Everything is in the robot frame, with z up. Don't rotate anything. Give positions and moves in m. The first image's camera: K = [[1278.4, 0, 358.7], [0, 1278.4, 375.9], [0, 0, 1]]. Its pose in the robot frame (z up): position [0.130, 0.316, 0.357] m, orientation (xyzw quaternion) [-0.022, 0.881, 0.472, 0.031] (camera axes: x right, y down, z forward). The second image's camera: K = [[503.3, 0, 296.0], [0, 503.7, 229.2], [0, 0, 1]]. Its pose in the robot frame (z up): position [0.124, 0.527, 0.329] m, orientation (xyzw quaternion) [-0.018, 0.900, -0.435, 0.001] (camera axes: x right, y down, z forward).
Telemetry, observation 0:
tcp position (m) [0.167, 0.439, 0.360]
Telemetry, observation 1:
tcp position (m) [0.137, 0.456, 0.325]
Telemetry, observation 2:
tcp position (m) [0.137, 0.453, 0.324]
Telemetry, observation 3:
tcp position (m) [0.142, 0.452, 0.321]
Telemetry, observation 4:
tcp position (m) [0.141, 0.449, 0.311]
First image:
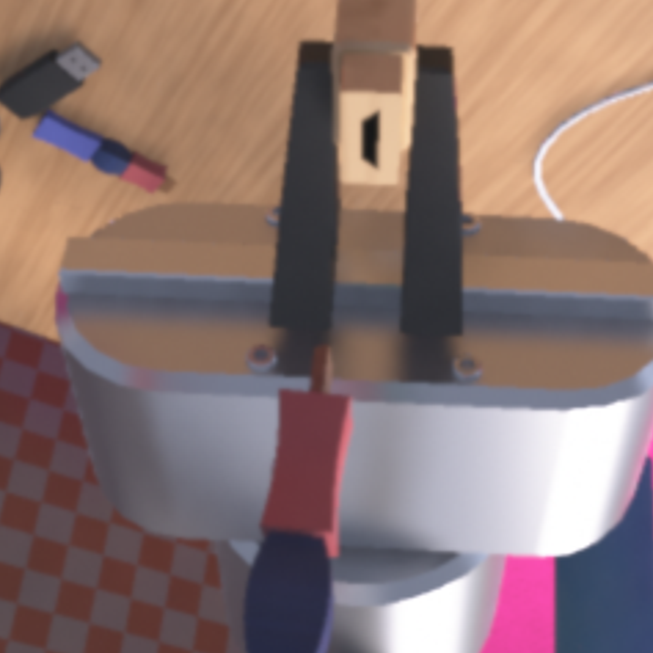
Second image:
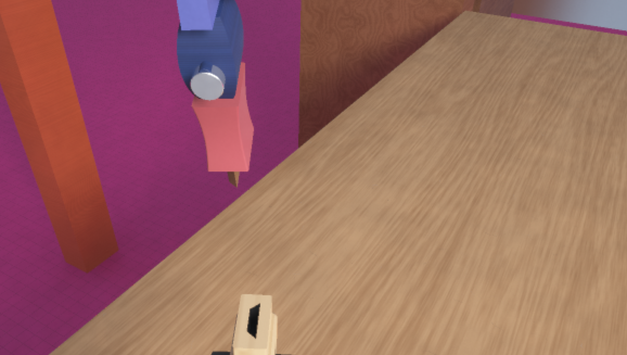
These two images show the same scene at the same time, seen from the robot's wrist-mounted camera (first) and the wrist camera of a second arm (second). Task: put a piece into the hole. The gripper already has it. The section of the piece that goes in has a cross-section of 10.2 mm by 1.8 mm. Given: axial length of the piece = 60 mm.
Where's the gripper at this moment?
[0.141, 0.449, 0.311]
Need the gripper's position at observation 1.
[0.137, 0.456, 0.325]
